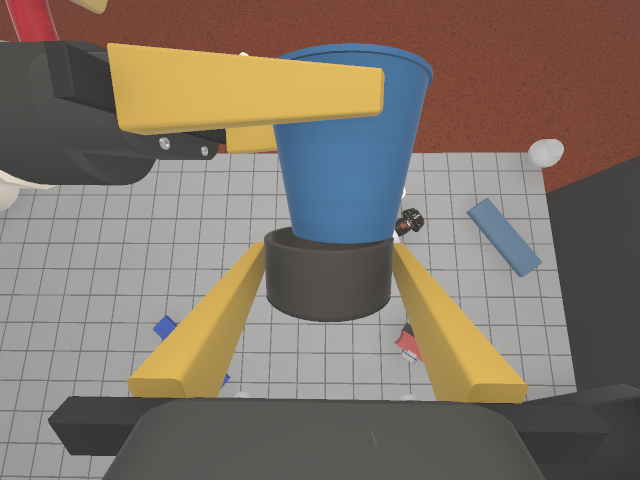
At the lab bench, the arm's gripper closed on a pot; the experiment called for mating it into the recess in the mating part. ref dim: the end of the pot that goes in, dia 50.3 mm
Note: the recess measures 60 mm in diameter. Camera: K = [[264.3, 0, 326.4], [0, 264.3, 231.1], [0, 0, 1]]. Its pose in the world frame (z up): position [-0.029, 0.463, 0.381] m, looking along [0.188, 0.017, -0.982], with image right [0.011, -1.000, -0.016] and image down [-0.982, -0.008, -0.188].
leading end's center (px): [342, 231]
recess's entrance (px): [328, 234]
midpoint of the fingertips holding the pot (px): [370, 117]
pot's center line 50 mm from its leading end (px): [344, 127]
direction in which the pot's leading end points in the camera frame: [0.00, 0.98, 0.20]
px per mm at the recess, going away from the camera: 0.4
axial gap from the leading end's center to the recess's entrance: 2.2 mm
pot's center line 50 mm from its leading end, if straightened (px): [344, 127]
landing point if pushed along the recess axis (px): [342, 235]

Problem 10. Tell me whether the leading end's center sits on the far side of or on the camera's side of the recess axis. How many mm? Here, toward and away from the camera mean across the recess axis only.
Unclear from this view: somewhere between 4.0 mm to the camera's side and 7.0 mm to the far side. A closer look or another angle would help.

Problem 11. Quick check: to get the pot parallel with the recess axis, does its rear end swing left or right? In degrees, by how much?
0.0°

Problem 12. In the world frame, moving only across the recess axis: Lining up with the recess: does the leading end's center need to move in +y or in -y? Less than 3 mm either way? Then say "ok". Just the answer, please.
+y

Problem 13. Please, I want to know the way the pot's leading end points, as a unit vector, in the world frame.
[-0.92, 0.00, -0.38]

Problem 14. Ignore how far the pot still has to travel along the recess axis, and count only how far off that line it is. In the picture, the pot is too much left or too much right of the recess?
Too much right

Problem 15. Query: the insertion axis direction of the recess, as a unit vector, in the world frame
[-0.92, 0.00, -0.38]
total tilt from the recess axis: 0.0°
